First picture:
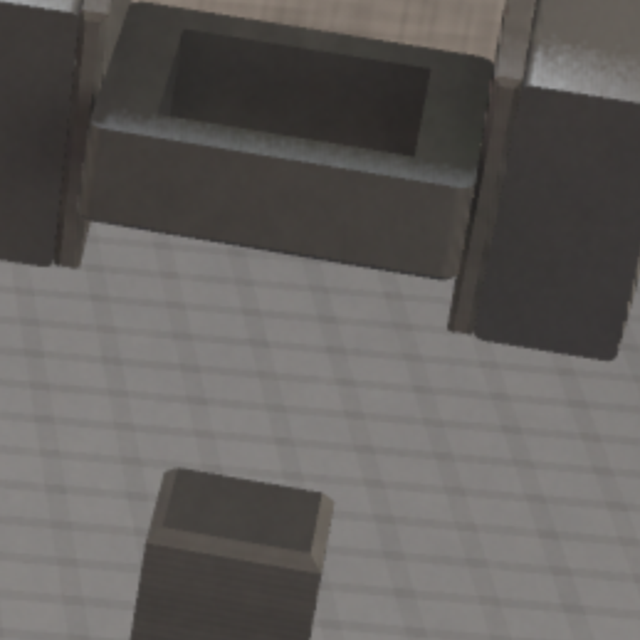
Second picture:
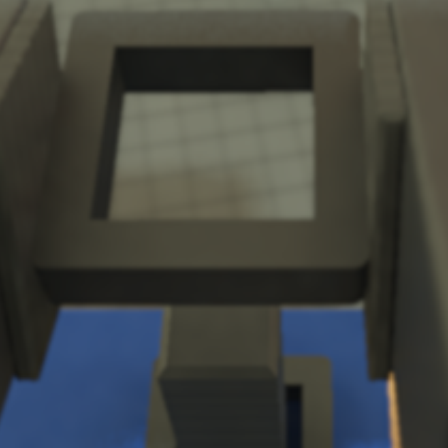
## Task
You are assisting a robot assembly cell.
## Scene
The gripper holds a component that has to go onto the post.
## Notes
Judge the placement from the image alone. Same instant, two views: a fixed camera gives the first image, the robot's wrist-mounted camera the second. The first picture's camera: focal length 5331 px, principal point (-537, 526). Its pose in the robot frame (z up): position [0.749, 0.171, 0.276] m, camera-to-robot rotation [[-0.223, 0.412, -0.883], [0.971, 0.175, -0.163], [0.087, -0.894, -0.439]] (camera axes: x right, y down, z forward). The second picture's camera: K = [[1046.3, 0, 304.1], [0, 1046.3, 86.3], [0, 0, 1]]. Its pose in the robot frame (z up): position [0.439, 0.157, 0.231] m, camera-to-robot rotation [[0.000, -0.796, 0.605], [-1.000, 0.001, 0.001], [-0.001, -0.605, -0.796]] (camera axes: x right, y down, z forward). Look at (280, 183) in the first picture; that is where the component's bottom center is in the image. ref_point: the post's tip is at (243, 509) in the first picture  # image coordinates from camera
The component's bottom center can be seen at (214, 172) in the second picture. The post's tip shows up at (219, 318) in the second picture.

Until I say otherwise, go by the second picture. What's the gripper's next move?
It's lined up and straight, so slide it straight on.

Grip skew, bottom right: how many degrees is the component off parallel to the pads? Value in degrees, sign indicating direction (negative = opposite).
0
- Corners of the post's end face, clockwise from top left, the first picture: (178, 467), (322, 492), (310, 553), (162, 527)
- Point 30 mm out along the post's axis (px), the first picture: (328, 5)
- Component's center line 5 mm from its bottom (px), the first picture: (295, 97)
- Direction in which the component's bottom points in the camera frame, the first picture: [-0.09, 0.89, 0.44]
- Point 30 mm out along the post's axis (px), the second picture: (186, 103)
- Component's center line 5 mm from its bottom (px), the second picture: (208, 130)
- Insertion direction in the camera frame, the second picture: [0.00, 0.61, 0.80]
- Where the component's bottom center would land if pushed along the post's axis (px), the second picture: (231, 302)
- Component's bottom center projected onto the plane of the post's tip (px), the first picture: (224, 517)
